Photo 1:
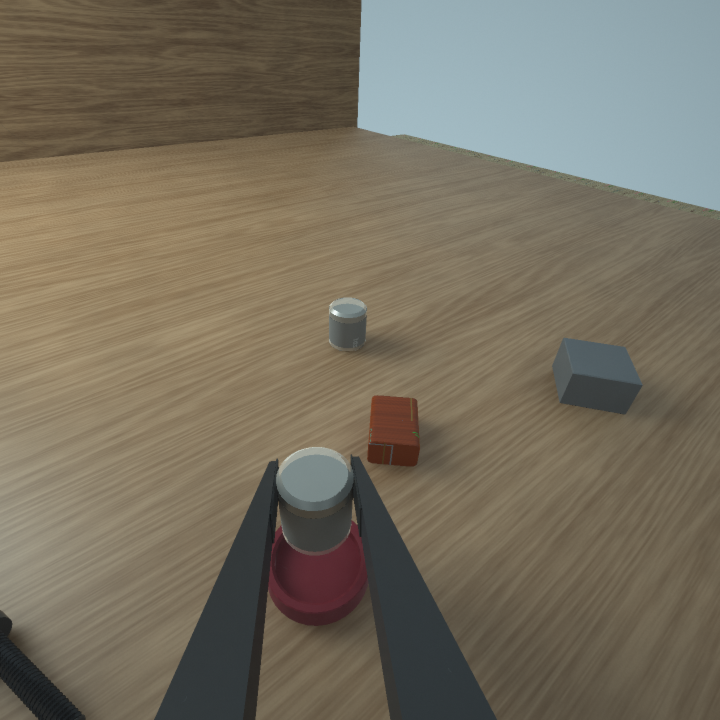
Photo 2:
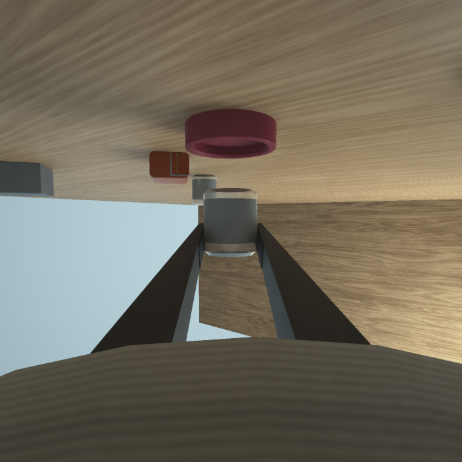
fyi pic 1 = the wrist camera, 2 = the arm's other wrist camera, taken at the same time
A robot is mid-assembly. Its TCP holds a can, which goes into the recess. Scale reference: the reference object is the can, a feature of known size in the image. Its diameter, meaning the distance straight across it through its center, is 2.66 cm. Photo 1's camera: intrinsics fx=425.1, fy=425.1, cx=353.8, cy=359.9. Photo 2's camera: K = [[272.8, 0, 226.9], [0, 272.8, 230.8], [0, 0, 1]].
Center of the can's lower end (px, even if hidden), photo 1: x=316, y=524
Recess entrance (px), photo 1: x=318, y=556
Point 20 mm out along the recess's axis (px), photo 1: x=317, y=529
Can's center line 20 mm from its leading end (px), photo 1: x=315, y=493
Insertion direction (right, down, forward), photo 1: [-0.03, 0.79, 0.61]
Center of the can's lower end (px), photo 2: x=230, y=190
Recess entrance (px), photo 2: x=230, y=149
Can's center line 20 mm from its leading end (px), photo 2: x=230, y=230
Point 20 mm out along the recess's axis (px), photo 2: x=230, y=191
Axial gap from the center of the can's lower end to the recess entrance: 19.2 mm
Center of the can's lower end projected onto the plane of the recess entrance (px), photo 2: x=230, y=150
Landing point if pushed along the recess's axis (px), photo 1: x=317, y=550
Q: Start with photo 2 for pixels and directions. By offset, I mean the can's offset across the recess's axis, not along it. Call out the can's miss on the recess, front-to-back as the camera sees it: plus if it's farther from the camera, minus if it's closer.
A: +2.3 mm
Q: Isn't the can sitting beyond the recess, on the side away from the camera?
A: Yes
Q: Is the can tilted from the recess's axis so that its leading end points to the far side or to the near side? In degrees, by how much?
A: 0°
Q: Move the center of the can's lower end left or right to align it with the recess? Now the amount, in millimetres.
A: 0.0 mm
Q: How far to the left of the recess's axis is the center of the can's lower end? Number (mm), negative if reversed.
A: 0.0
